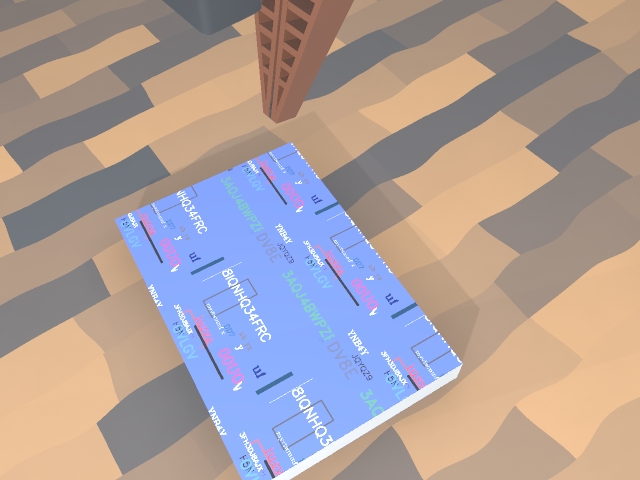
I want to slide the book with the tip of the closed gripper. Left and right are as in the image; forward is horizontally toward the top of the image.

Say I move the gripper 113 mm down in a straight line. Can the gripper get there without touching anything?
No.
